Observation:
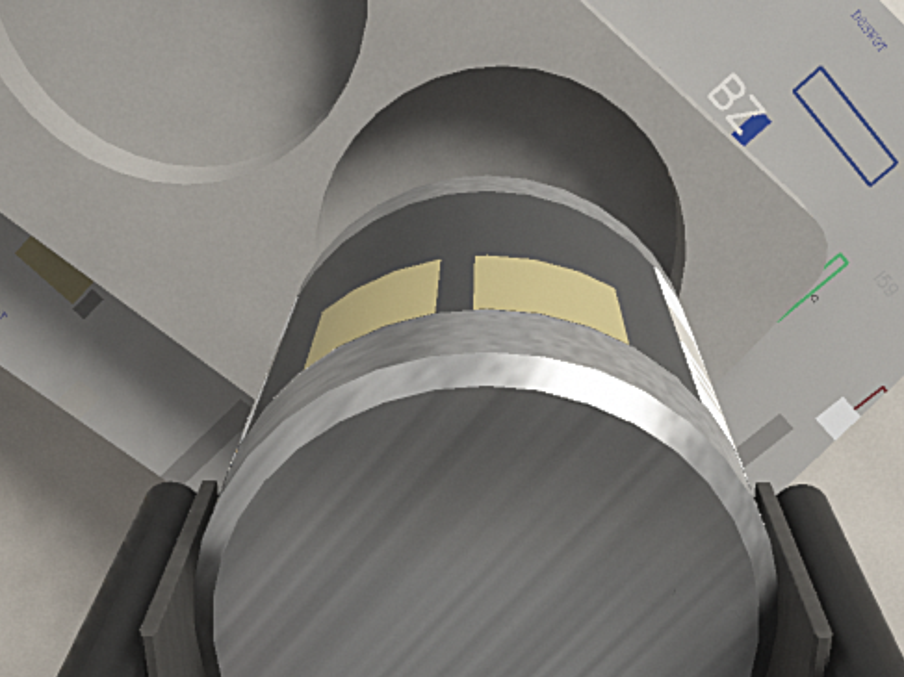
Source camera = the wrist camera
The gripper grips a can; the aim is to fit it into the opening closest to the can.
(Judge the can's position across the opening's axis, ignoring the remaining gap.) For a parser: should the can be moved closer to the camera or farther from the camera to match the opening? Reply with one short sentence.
It should be moved farther from the camera.

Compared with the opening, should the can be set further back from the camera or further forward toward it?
Further back

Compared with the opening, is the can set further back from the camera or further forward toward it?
Further forward

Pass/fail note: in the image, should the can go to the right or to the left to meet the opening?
To the right

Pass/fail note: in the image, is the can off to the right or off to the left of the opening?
Off to the left

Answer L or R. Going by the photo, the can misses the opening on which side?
L
